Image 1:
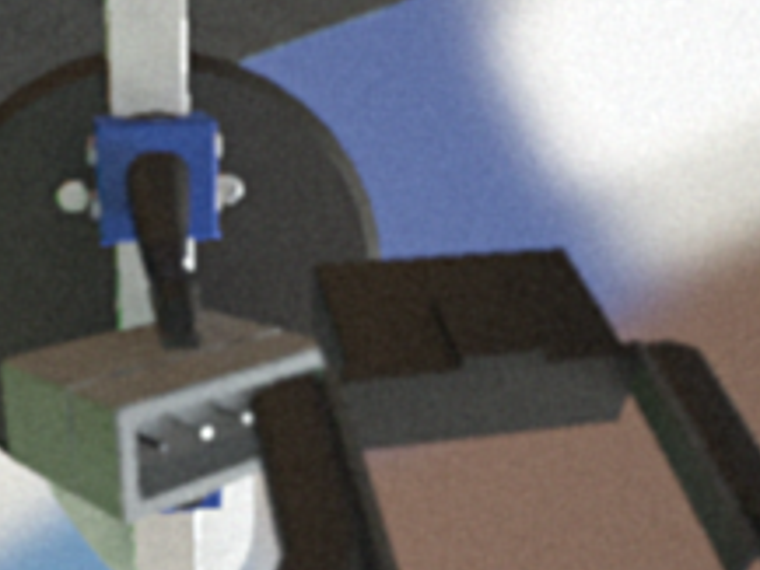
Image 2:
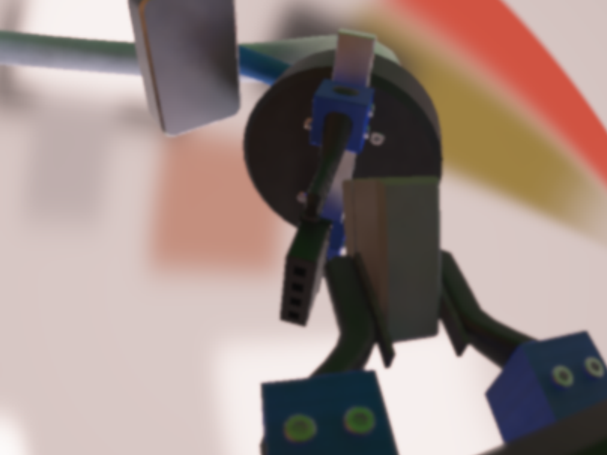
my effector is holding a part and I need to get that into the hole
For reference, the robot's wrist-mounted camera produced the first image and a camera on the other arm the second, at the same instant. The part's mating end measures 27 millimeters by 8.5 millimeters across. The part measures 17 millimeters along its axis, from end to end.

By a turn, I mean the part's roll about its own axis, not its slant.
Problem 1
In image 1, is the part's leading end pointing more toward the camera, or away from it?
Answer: Away
